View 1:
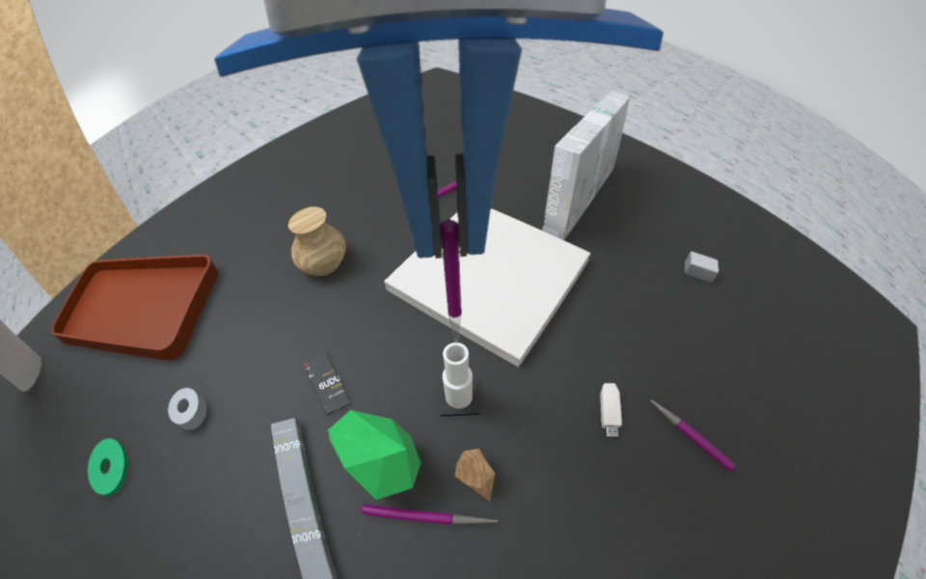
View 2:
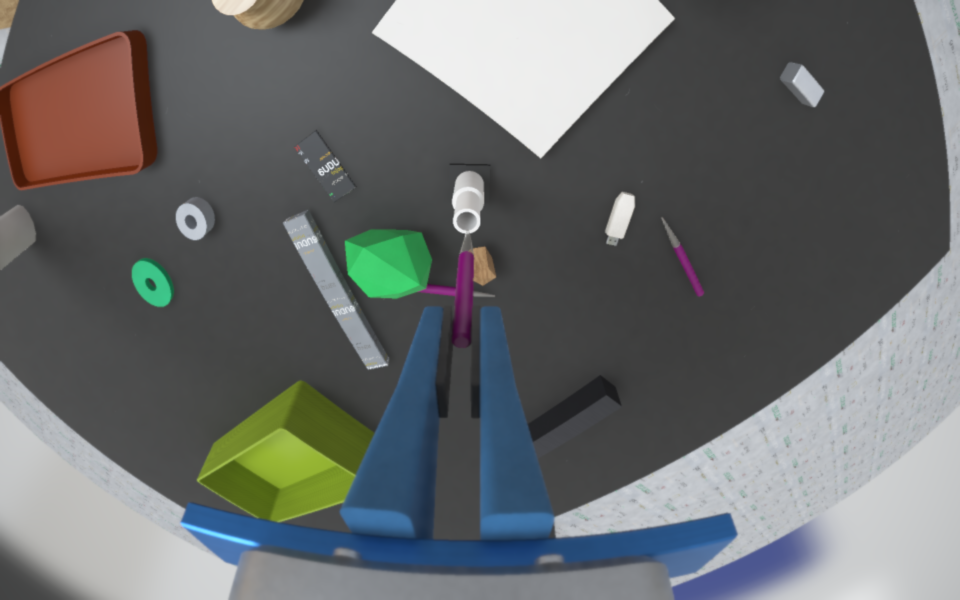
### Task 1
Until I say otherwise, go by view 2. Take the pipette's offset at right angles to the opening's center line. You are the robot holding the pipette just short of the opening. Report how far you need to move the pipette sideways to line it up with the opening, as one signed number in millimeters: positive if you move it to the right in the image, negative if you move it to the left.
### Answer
-1 mm
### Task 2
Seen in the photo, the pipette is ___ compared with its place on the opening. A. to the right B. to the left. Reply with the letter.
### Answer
A
